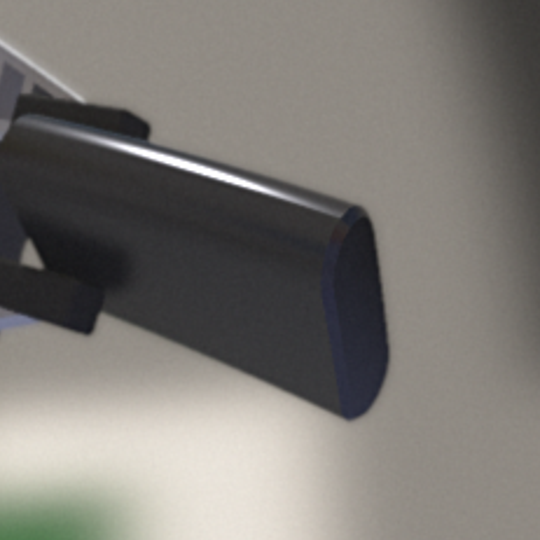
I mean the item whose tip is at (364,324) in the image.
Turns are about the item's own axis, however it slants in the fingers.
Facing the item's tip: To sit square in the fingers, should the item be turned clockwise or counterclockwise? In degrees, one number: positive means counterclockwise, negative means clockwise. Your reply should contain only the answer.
32
